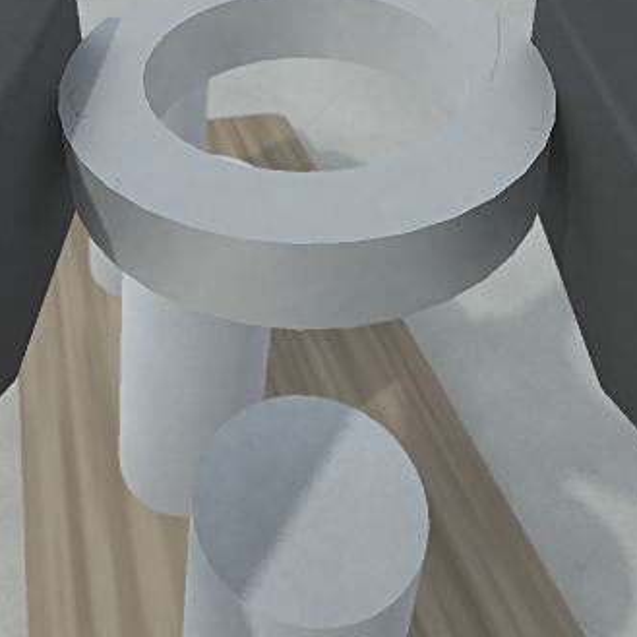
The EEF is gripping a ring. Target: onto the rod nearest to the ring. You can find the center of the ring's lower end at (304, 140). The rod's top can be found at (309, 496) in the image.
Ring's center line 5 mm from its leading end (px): (304, 98)
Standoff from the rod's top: 36 mm
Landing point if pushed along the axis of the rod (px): (275, 405)
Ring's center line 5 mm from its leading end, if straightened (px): (309, 96)

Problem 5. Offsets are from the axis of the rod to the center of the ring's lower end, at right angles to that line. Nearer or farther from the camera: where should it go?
nearer

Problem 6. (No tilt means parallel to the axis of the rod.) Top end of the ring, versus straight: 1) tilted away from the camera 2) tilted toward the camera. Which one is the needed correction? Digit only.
1

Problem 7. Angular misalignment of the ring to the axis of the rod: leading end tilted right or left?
Right

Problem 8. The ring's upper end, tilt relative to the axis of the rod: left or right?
Left
